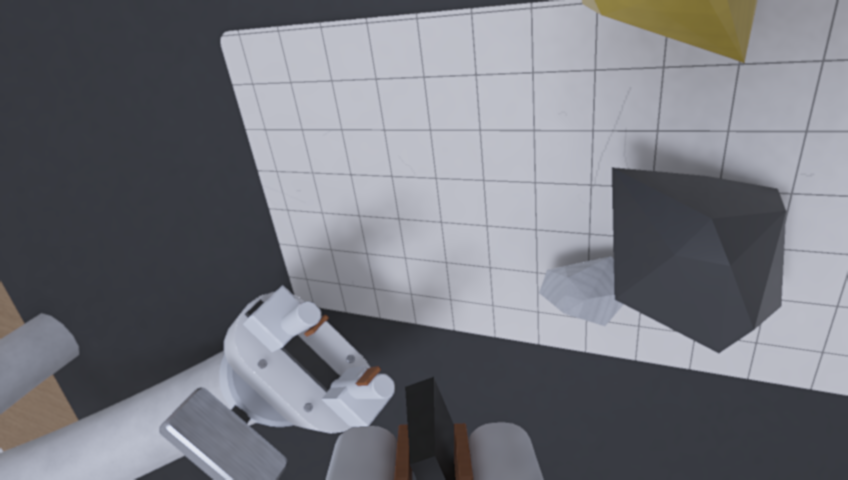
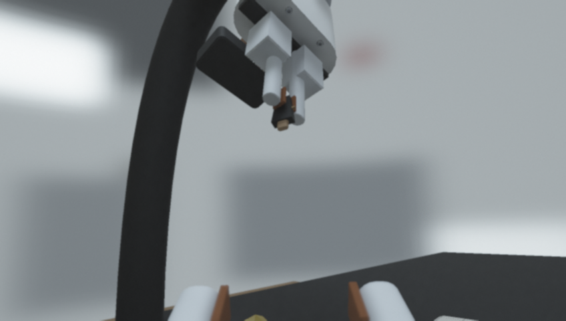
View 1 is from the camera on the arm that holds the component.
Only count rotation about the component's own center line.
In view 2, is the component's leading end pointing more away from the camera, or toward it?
toward

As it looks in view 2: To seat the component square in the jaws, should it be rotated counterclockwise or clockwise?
counterclockwise
